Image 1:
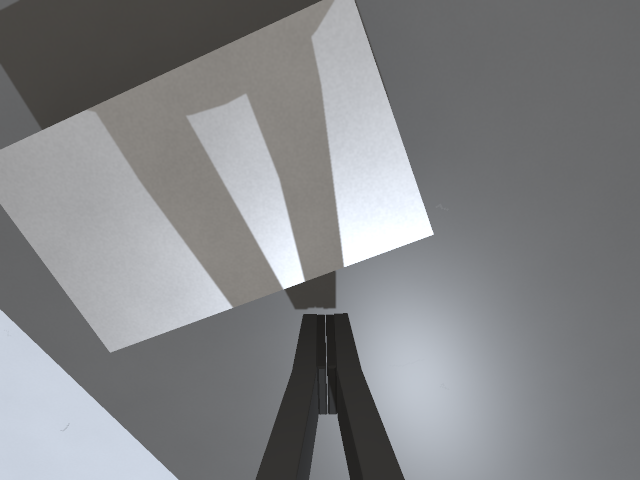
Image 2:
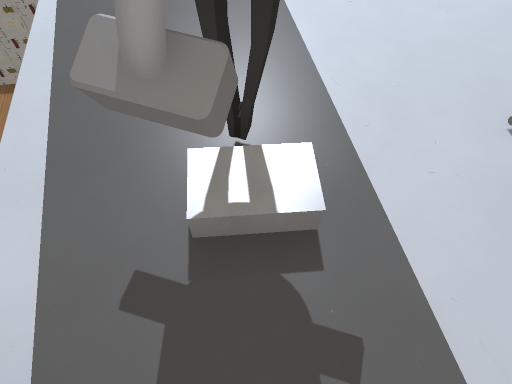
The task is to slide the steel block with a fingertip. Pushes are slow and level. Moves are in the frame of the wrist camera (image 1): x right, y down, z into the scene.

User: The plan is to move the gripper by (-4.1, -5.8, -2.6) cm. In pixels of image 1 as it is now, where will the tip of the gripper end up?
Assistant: (164, 124)

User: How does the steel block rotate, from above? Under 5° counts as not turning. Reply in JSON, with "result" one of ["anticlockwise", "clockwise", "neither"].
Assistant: {"result": "clockwise"}

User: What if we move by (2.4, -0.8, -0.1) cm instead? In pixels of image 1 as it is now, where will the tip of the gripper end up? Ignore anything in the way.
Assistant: (406, 309)

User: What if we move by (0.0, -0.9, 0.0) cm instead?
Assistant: (325, 306)

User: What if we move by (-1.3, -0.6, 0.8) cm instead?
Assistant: (285, 312)

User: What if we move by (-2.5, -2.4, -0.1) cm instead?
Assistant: (243, 258)

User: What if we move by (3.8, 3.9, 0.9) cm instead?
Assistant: (443, 451)
